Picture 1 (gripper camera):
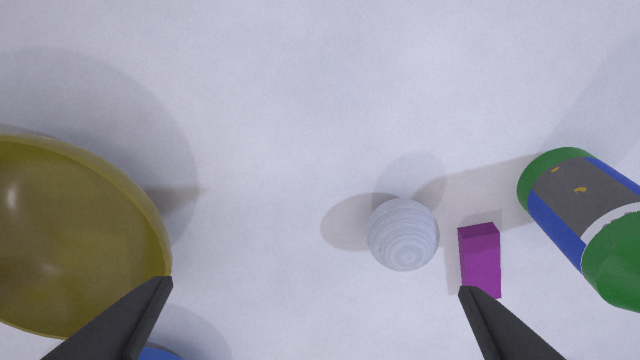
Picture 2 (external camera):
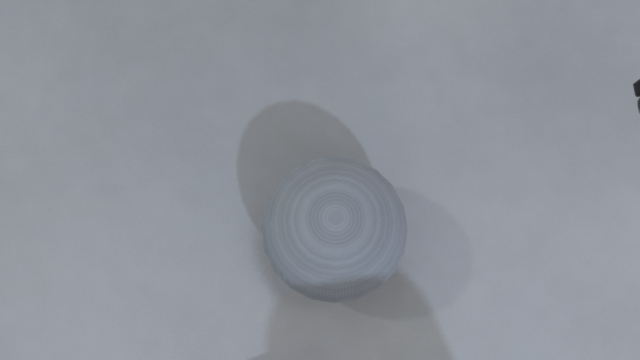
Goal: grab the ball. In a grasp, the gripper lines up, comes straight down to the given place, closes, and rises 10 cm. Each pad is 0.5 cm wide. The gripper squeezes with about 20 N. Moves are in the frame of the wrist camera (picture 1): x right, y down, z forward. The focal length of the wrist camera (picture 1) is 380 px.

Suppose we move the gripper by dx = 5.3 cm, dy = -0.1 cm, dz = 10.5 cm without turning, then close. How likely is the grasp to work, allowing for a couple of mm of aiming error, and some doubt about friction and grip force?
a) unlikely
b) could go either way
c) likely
c

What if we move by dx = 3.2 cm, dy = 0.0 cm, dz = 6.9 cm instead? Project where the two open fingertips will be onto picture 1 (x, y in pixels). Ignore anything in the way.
(288, 243) and (471, 249)
